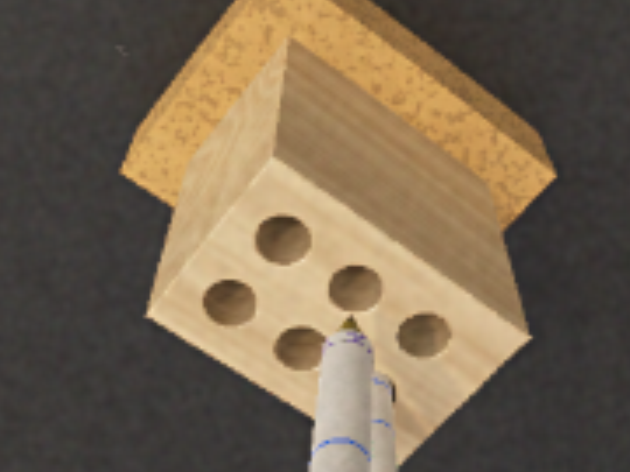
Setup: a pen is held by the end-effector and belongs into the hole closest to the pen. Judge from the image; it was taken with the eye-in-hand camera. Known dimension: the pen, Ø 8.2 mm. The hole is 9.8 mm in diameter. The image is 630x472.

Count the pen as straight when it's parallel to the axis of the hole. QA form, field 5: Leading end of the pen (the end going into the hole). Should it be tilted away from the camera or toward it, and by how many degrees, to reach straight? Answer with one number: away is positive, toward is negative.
-3°

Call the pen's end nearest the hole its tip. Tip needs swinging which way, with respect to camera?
Toward the camera.

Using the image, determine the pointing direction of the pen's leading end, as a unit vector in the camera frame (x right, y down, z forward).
[-0.01, -0.58, 0.82]

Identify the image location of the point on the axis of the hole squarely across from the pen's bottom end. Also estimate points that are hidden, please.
(357, 327)

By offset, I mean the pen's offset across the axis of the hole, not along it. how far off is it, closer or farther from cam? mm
closer, 2.0 mm

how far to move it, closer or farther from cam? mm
farther, 2.0 mm

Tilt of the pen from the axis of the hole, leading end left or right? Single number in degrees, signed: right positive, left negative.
+3

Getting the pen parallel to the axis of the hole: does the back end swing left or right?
Right

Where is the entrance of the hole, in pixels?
(355, 290)

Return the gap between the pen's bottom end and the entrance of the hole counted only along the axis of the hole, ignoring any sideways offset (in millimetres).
12.5

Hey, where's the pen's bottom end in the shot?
(350, 317)

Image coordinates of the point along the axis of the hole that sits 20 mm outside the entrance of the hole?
(357, 351)

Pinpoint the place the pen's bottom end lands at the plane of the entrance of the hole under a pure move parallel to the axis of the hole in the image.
(349, 280)

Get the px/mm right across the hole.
5.6

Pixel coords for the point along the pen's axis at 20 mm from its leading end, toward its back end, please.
(346, 380)

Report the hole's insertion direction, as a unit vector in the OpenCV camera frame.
[-0.06, -0.61, 0.79]

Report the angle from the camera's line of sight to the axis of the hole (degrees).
30
